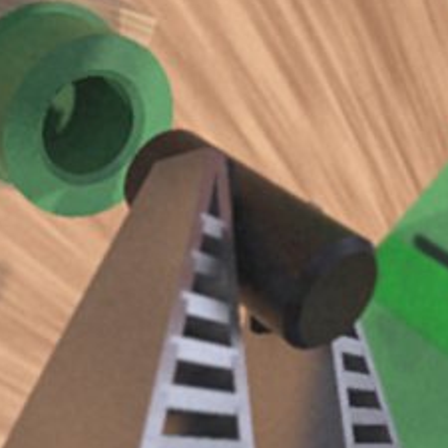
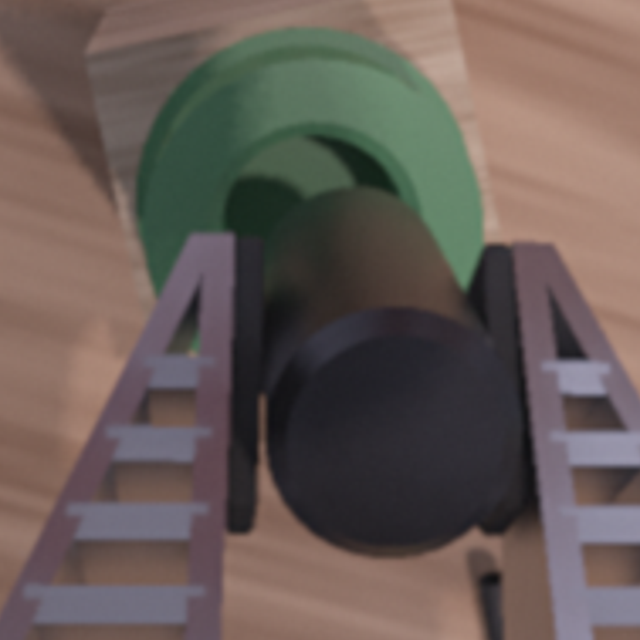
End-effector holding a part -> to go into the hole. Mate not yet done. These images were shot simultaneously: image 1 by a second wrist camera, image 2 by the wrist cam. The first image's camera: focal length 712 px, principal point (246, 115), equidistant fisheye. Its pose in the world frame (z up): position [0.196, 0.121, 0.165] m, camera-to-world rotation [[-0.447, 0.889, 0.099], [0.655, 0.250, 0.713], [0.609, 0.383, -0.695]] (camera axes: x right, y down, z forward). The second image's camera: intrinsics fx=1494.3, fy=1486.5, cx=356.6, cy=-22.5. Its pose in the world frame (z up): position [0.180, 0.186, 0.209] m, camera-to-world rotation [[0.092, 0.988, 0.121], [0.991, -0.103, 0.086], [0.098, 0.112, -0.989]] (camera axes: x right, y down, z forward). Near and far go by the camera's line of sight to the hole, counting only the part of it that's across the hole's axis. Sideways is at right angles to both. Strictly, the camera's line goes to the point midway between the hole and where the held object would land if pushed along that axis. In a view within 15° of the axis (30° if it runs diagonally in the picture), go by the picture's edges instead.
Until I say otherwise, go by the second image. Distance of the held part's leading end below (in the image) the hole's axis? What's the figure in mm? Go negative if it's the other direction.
0.0

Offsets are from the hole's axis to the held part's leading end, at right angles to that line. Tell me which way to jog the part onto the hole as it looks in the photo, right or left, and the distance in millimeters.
Left, 2.0 millimeters

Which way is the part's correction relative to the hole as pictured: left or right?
Left

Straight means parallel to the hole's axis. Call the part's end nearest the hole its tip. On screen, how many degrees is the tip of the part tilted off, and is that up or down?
2.0°, up
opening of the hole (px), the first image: (93, 128)
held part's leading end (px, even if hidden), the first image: (163, 173)
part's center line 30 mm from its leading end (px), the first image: (290, 265)
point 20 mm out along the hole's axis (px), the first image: (154, 170)
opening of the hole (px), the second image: (315, 229)
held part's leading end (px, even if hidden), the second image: (350, 274)
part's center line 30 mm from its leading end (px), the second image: (382, 391)
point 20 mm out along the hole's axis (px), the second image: (327, 275)
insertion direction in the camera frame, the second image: [-0.08, -0.03, 1.00]
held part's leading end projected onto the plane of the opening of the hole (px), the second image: (335, 229)
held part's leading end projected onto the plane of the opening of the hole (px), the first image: (102, 132)
